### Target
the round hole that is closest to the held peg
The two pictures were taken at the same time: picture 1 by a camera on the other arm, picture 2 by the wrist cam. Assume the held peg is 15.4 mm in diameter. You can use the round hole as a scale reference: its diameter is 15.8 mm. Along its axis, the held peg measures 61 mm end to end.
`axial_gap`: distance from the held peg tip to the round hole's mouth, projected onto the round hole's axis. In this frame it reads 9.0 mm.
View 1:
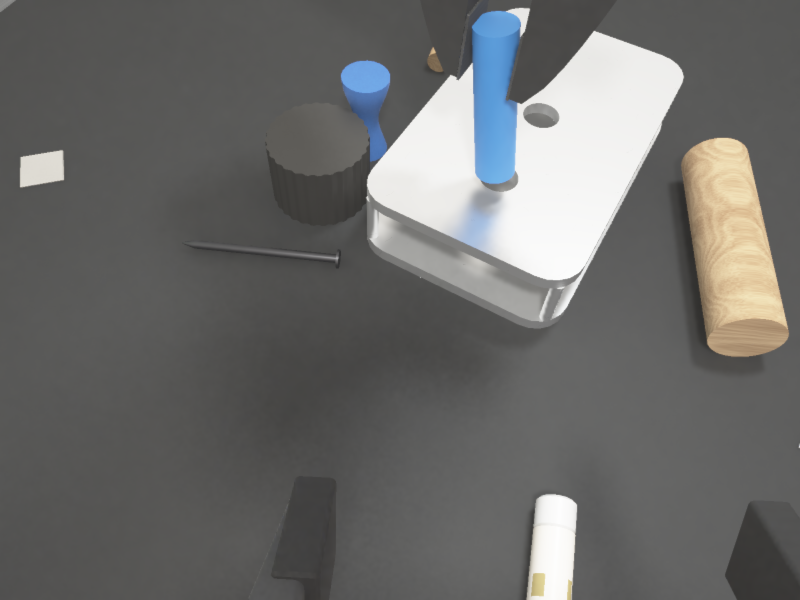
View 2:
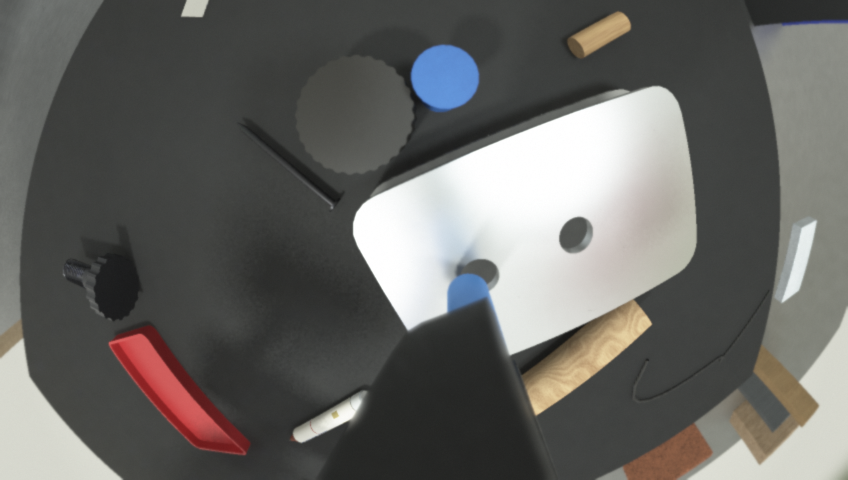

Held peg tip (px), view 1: (494, 170)
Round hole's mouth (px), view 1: (499, 177)
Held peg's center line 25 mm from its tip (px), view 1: (495, 116)
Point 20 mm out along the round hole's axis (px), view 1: (507, 140)
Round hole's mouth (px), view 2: (480, 276)
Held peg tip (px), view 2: (467, 293)
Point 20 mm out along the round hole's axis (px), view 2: (488, 304)
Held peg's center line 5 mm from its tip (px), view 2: (468, 298)
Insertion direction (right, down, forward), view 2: [0.01, -0.36, 0.93]
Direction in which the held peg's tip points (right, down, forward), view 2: [0.07, -0.22, 0.97]
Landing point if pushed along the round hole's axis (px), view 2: (465, 281)
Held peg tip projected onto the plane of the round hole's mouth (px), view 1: (491, 186)

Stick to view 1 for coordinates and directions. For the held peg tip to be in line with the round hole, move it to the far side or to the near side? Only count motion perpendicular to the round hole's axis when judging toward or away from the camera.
Far side

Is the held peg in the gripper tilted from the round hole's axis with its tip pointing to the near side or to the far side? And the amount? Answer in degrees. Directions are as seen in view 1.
3° to the near side

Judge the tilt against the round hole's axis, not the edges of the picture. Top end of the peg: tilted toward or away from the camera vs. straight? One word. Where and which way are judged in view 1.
away

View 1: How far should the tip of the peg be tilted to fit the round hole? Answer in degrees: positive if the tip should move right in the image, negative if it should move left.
-9°

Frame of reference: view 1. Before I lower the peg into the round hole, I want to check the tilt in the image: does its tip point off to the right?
Yes

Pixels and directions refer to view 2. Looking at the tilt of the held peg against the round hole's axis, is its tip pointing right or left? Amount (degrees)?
1° right
